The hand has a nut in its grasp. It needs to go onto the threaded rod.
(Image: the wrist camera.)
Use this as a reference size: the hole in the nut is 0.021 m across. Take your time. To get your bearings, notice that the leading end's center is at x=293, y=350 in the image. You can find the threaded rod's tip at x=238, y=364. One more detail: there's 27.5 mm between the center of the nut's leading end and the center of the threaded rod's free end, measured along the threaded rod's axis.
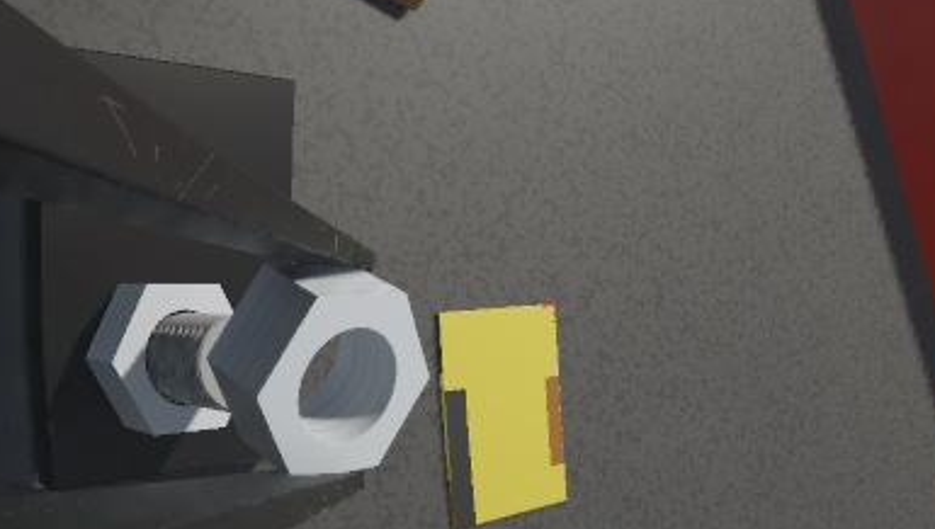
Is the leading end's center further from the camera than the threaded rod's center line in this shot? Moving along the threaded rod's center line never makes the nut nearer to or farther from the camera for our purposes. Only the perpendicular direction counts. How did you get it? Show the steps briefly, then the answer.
Leading end at x=293, y=350, threaded rod at x=238, y=364
Gap along the axis ≈ 27.5 mm
Pushed straight on, it lands at x=220, y=343
Its miss has a component of 19.7 px nearer to the camera
Scale that way ≈ 4.19 px/mm
Offset = 19.7 / 4.19 = 4.7 mm
=> No
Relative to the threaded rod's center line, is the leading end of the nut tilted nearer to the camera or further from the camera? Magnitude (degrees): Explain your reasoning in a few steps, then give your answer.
Leading end at x=293, y=350
10 mm back along its center line: x=325, y=371
If it were straight, that would be at x=325, y=352
The difference has a component of 3.0 px further from the camera
At about 4.69 px/mm, that's 3.0 / 4.69 = 0.6 mm
Its rear end leans asin(0.6 / 10) = 3° that way, so its leading end points nearer to the camera
=> Nearer, 3°
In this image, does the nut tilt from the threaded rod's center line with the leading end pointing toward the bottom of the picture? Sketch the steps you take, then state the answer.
Leading end at x=293, y=350
10 mm back along its center line: x=325, y=371
If it were straight, that would be at x=325, y=352
The difference has a component of 18.6 px toward the bottom of the picture
At about 5.93 px/mm, that's 18.6 / 5.93 = 3.1 mm
Its rear end leans asin(3.1 / 10) = 18° that way, so its leading end points toward the top of the picture
=> No
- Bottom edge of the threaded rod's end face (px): x=236, y=409
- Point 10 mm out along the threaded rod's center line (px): x=263, y=367
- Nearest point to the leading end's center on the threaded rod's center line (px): x=313, y=372
